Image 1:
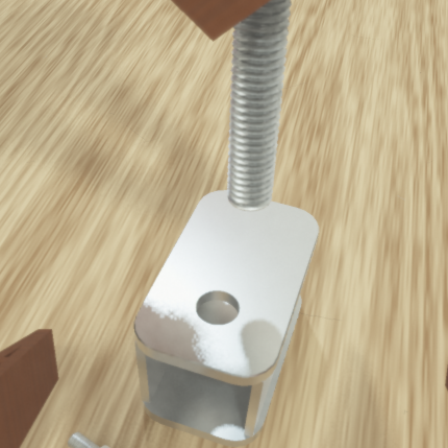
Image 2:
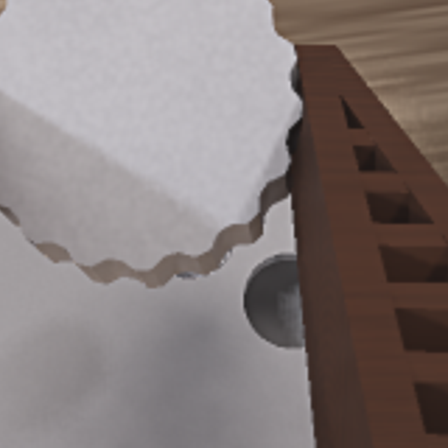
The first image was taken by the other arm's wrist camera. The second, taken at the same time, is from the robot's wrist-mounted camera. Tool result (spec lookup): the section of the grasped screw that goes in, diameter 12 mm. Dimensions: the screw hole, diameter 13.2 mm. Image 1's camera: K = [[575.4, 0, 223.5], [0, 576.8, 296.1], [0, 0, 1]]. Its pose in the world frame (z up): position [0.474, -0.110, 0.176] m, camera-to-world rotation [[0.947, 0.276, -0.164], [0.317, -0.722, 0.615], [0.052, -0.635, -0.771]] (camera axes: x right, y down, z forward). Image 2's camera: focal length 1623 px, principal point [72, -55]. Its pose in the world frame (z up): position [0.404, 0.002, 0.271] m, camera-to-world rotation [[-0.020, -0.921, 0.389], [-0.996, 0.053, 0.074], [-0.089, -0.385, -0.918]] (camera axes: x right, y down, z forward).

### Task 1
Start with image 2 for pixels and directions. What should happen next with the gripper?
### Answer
Swing the grasped screw's upper end 3° right and 3° up in the image, pivoting on its bottom. Move the grasped screw 13 mm right and 3 mm down in the image. Then guide it straight in.
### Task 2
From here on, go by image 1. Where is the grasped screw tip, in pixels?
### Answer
[249, 198]
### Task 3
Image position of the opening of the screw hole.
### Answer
[217, 307]
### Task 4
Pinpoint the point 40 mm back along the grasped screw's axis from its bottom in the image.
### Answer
[259, 46]
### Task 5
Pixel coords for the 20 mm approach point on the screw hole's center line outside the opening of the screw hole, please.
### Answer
[220, 260]
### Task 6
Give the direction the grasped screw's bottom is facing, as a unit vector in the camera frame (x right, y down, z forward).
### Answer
[-0.02, 0.69, 0.72]
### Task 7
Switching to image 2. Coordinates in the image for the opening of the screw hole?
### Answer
[291, 300]
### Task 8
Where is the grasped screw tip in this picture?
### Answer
[190, 231]
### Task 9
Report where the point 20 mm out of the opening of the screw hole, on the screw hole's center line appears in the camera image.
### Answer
[296, 271]
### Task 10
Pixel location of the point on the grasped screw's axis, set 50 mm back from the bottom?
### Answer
[148, 139]
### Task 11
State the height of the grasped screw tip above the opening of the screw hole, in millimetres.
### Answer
32 mm
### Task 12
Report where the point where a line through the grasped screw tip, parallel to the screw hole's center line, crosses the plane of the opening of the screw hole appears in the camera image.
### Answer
[195, 282]
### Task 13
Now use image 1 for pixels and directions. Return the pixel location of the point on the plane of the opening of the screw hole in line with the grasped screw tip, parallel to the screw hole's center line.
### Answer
[240, 278]
